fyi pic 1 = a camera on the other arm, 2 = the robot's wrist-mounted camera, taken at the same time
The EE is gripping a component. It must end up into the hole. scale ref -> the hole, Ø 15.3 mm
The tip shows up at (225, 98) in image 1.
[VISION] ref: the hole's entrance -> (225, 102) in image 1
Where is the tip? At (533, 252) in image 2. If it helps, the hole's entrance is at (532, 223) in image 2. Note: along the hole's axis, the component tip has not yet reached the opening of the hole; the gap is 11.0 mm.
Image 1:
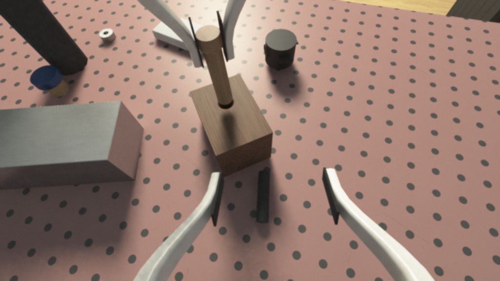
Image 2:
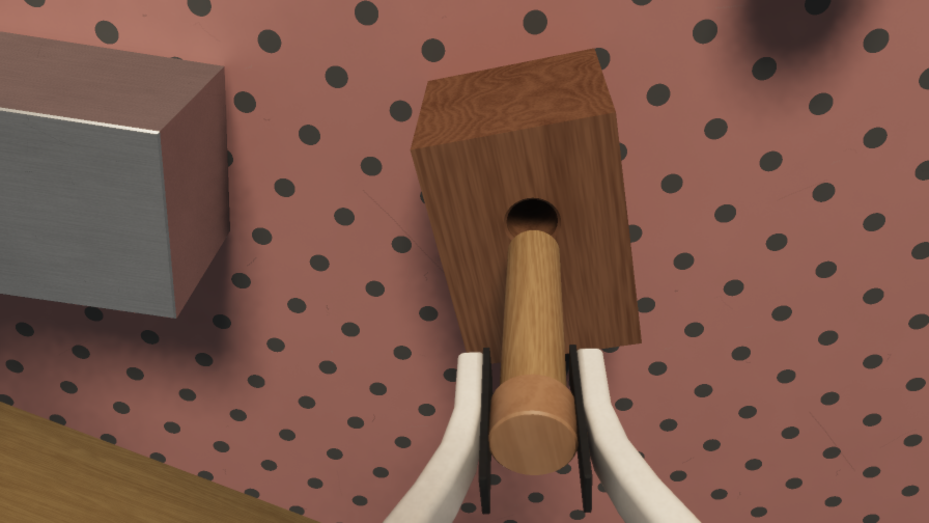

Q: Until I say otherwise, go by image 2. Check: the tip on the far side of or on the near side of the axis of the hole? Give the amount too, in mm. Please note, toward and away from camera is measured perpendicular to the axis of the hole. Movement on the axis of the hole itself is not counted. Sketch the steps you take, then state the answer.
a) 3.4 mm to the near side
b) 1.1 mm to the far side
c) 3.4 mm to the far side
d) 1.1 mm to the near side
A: Image 2: tip at (533, 252), hole at (532, 223)
Image 1: tip at (225, 98), hole at (225, 102)
Let g be the gap along the axis, d the offset away from image 2's camera, and s the offset to the right in image 2
s ≈ -0.1 mm
In image 2 it looks 8.5 mm out along the axis: 0.5 g + 0.87 d = 8.5
In image 1 it looks 4.0 mm out along the axis: 0.61 g - 0.79 d + 0.07 s = 4.0
Solving: g = 11.0 mm, d = 3.4 mm
Answer: c
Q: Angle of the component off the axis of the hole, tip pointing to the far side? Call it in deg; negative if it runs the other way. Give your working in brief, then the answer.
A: If it were straight, the component would be seen about 32° from end-on
It's seen about 31° from end-on
Its back end leans 32 - 31 = 1° to the near side, so its tip points to the far side
Answer: 1
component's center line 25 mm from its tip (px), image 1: (220, 81)
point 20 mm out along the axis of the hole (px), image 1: (223, 89)
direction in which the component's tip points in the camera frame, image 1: [0.08, 0.48, 0.88]
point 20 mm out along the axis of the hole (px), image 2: (534, 259)
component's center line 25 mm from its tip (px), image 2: (533, 302)
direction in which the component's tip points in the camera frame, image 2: [0.08, -0.53, 0.84]
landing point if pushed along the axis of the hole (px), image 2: (532, 233)
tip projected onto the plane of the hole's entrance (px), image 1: (226, 105)
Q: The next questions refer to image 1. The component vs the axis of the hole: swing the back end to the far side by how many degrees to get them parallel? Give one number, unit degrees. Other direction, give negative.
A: -1
